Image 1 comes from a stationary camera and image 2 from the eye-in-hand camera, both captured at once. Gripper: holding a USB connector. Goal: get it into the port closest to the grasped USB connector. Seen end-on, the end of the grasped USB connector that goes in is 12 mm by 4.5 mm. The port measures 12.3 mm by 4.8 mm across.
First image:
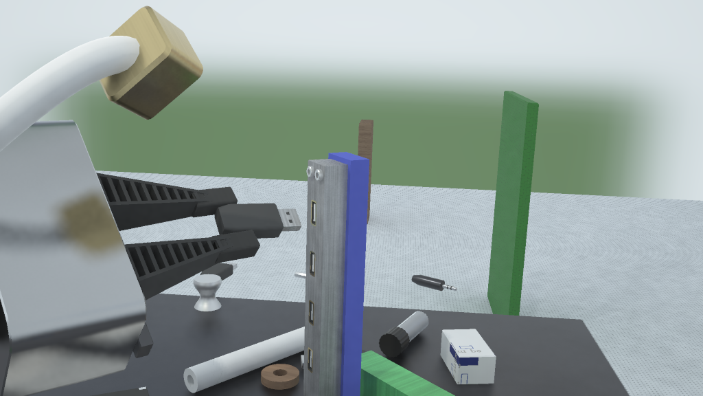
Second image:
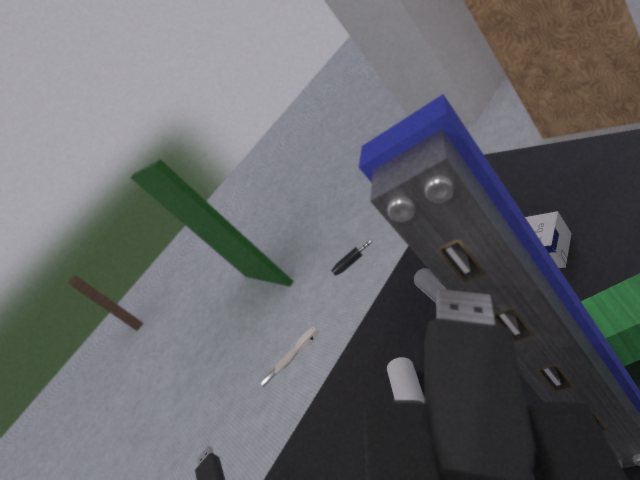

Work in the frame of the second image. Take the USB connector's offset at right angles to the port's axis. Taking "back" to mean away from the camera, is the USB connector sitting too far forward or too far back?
too far back

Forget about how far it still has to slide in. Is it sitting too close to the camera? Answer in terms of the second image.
No

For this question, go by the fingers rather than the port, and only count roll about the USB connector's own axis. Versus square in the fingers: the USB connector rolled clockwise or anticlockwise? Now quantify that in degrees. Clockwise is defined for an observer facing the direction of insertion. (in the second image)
0°

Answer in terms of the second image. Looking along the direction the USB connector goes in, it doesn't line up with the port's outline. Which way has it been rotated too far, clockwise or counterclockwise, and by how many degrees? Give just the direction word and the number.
counterclockwise 52

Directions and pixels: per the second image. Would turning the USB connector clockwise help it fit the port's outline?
Yes.

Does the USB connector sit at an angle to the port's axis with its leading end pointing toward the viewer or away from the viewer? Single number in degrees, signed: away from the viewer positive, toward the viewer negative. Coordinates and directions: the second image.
4

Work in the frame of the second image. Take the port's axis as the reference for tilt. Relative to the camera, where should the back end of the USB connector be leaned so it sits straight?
Away from the camera

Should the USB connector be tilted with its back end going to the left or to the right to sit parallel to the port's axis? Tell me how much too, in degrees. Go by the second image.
Right, 1°
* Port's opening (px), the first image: (313, 213)
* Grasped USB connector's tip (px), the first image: (297, 219)
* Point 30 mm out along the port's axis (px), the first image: (261, 218)
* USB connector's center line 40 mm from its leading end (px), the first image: (226, 221)
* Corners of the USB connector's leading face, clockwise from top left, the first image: (295, 208), (302, 225), (299, 231), (292, 213)
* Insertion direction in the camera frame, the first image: [0.87, -0.08, 0.49]
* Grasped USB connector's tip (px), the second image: (462, 298)
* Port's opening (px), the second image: (461, 261)
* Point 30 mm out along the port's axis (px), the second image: (476, 365)
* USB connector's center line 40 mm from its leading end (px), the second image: (478, 463)
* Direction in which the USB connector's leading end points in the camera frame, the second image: [0.18, -0.59, 0.79]
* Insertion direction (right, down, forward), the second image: [0.14, -0.63, 0.76]
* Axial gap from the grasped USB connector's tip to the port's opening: 8.4 mm
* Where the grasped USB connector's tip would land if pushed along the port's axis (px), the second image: (459, 273)
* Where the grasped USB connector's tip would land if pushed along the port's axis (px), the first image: (311, 218)
